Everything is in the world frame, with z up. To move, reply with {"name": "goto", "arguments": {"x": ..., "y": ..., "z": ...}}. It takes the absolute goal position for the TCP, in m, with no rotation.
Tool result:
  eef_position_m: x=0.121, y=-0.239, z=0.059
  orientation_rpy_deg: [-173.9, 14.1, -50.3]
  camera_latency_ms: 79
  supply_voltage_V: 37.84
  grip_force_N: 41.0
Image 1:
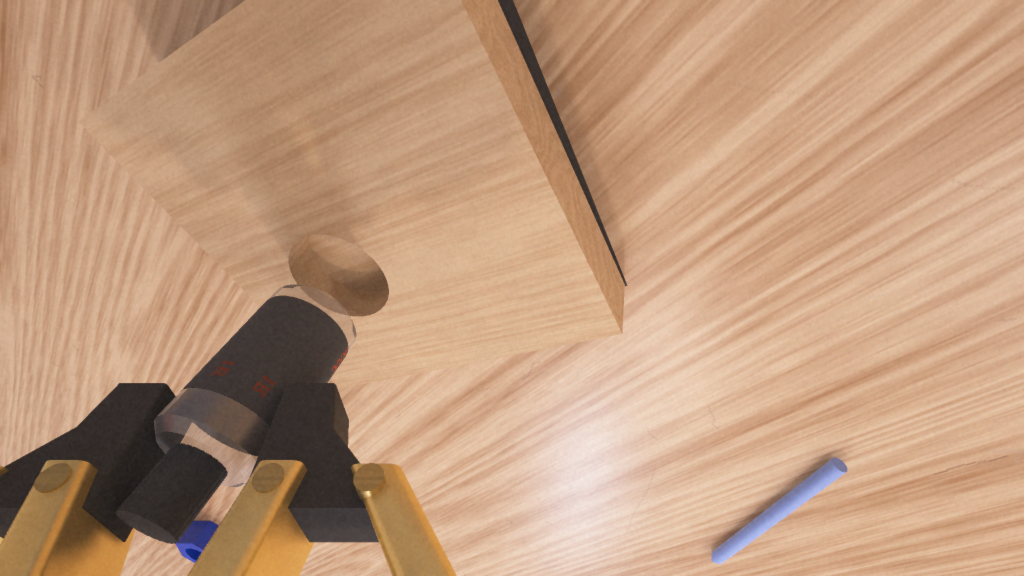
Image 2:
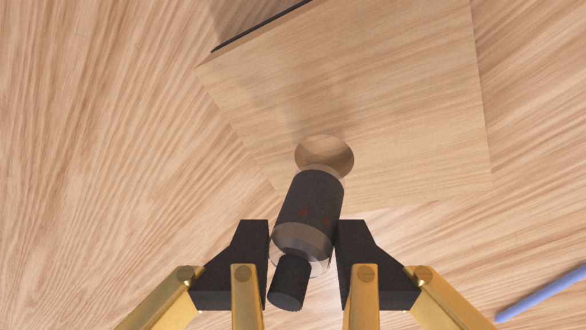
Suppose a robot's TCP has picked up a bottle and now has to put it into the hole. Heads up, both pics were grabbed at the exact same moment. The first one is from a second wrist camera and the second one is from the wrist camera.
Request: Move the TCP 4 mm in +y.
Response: {"name": "goto", "arguments": {"x": 0.121, "y": -0.235, "z": 0.059}}
